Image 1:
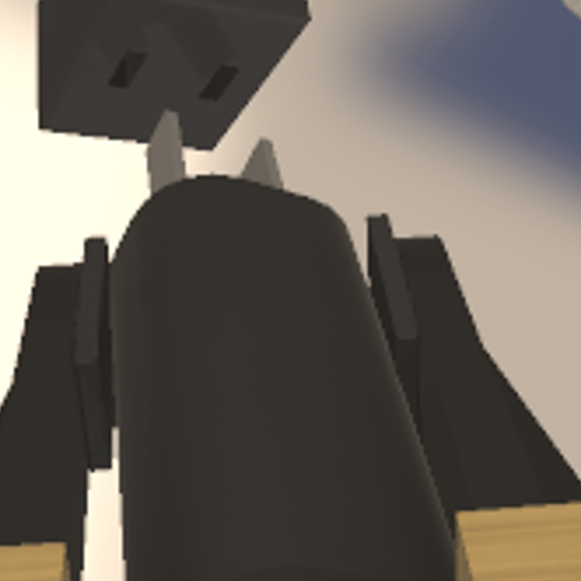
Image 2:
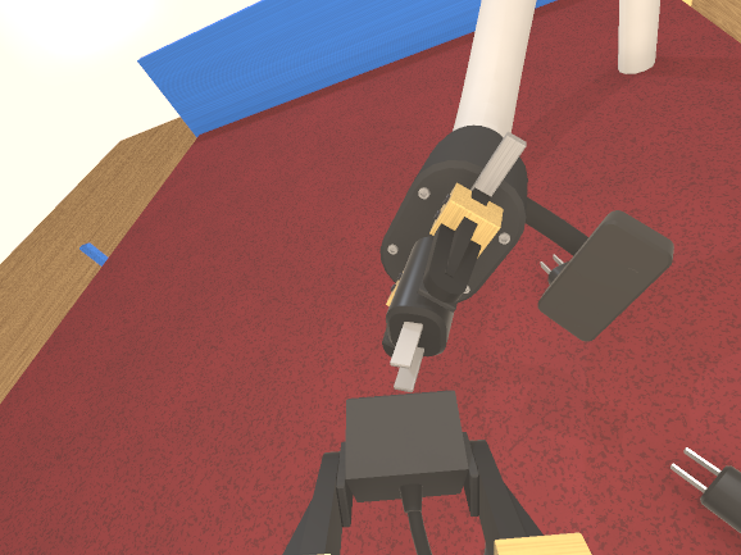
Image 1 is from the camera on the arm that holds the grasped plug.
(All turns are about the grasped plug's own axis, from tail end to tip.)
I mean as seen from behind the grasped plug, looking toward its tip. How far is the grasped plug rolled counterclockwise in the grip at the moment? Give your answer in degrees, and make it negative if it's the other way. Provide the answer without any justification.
-28.0
